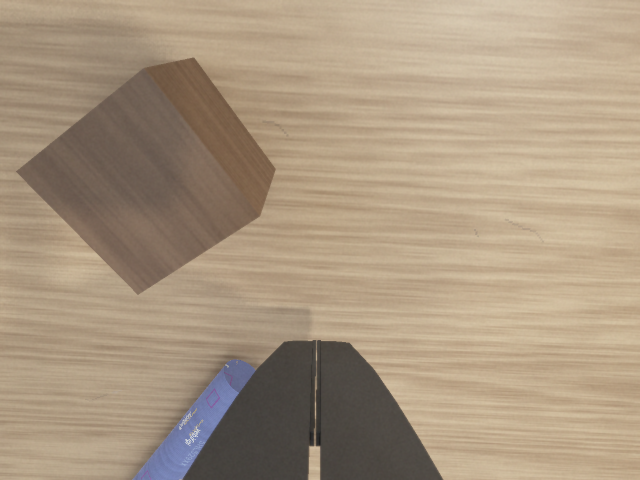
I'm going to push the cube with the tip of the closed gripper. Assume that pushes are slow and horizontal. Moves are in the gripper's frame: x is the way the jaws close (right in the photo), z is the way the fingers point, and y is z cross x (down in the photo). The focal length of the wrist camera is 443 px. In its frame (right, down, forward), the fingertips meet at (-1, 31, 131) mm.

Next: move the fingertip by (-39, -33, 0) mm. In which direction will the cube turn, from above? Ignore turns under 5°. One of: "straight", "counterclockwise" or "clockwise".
clockwise

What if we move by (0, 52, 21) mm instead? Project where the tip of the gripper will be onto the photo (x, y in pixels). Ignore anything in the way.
(315, 420)
